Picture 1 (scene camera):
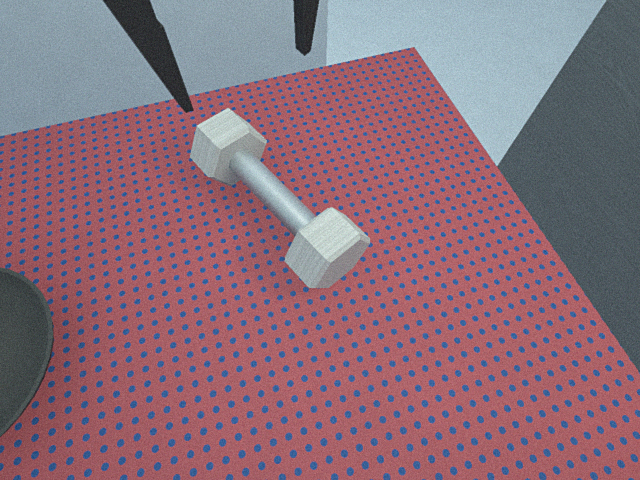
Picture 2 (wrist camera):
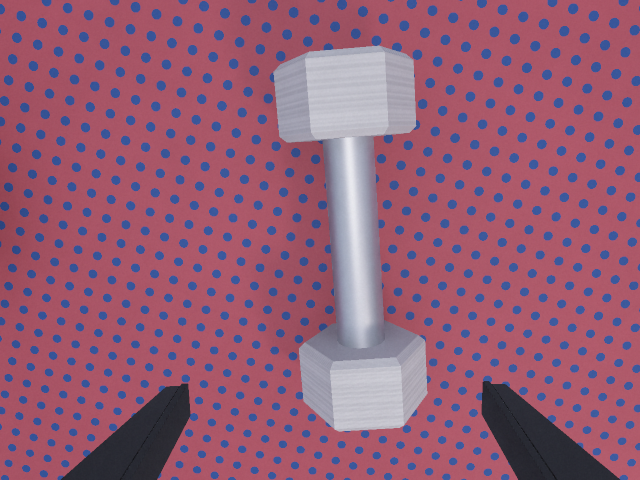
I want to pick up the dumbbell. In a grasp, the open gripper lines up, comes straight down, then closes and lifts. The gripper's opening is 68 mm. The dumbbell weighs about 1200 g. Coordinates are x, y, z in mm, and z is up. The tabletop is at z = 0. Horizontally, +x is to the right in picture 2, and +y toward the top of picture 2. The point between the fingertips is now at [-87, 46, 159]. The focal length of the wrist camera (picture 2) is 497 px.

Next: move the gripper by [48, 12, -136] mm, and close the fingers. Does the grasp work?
No

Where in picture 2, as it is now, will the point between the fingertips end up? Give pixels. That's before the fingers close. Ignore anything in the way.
[430, 239]

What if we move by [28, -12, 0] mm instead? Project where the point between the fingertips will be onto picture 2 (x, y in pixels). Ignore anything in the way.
[454, 446]

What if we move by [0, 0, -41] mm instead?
[333, 333]
